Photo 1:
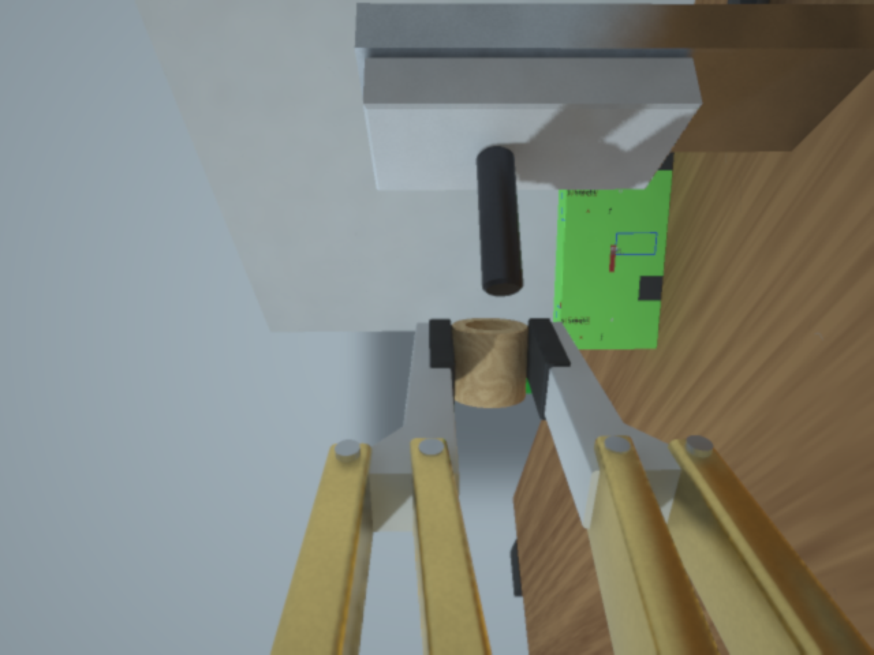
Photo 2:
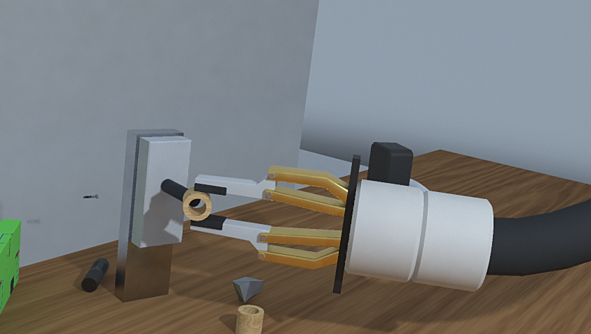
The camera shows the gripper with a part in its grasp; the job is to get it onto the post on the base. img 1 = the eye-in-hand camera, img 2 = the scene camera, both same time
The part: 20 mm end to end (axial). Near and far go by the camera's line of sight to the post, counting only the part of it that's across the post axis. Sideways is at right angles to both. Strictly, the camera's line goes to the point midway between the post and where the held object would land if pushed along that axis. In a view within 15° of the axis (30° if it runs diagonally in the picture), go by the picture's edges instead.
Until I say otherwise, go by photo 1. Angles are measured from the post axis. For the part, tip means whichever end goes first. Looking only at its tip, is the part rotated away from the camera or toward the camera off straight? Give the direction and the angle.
Toward the camera, 31°
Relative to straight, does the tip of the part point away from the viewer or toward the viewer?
toward
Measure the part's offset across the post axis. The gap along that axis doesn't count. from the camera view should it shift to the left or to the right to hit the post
to the right
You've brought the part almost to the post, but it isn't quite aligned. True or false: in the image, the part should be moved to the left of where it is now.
False
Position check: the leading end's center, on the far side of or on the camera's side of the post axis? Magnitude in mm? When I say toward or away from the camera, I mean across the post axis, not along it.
4.1 mm to the far side
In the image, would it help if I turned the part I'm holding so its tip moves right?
No
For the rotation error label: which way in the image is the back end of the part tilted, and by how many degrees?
Left, 5°
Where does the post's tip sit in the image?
(502, 290)
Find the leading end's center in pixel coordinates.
(489, 325)
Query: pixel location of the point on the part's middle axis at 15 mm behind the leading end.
(488, 376)
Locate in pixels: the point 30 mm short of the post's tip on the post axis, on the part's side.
(509, 397)
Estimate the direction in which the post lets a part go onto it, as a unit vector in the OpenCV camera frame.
[-0.01, -0.95, 0.33]
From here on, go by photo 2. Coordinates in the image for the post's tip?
(195, 200)
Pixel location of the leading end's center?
(196, 199)
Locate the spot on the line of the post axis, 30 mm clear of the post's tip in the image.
(216, 211)
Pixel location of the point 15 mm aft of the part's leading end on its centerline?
(197, 205)
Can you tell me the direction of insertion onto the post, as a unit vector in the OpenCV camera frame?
[-0.64, -0.26, 0.73]
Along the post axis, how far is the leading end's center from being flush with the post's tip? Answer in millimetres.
8.5 mm
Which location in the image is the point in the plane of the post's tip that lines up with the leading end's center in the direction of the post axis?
(190, 196)
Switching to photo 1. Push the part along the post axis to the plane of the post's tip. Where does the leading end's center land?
(488, 296)
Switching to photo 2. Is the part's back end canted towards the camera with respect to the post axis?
yes
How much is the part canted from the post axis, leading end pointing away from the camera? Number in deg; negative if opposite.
29
